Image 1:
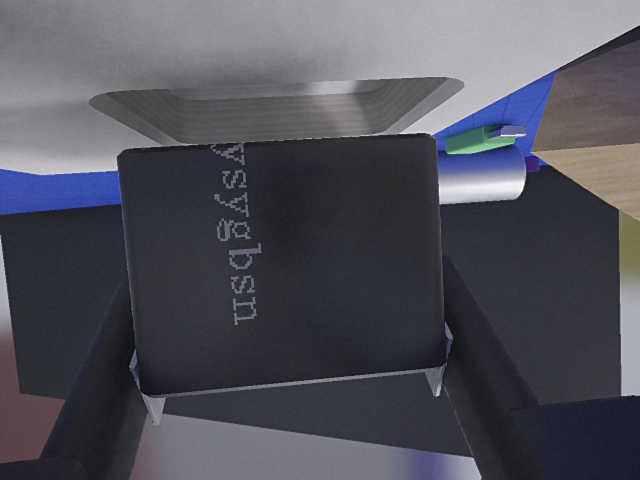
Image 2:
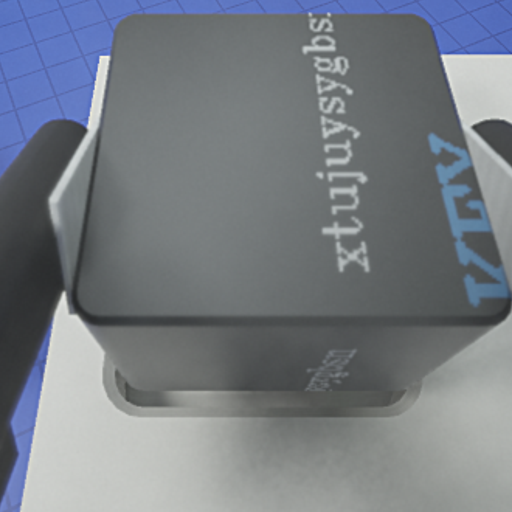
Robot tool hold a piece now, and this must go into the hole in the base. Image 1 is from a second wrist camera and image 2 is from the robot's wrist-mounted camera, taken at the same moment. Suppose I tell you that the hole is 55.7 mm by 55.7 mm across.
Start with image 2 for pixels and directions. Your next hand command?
It's lined up and straight, so guide it straight in.
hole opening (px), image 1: [283, 126]
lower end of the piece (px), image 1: [282, 160]
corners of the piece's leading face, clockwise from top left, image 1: [116, 149], [436, 132], [371, 166], [191, 177]
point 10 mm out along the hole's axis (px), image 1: [287, 173]
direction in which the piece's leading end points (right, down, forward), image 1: [-0.07, -1.00, -0.07]
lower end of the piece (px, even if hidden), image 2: [265, 252]
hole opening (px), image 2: [258, 260]
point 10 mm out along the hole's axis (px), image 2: [260, 240]
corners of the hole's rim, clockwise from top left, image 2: [137, 150], [372, 150], [417, 405], [109, 405]
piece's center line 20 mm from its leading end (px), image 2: [272, 203]
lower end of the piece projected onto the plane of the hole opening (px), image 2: [263, 267]
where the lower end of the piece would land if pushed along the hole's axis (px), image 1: [279, 125]
